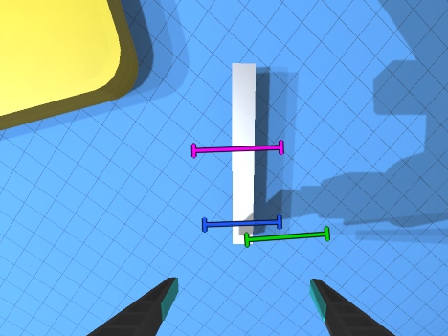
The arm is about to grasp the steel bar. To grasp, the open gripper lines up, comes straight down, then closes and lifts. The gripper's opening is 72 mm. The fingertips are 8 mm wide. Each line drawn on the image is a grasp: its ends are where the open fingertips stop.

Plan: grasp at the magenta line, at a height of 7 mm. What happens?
It's held firmly, and lifts cleanly.
